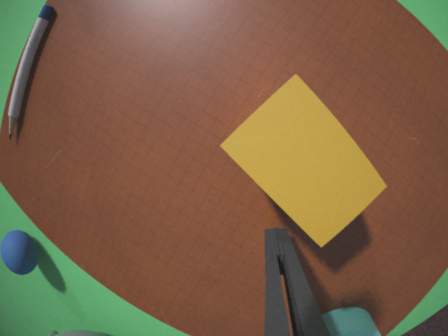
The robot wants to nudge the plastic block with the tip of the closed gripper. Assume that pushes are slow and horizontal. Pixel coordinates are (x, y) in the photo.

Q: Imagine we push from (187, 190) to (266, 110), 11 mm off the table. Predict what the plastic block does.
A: It slides, and turns clockwise by about 40° (seen from above).
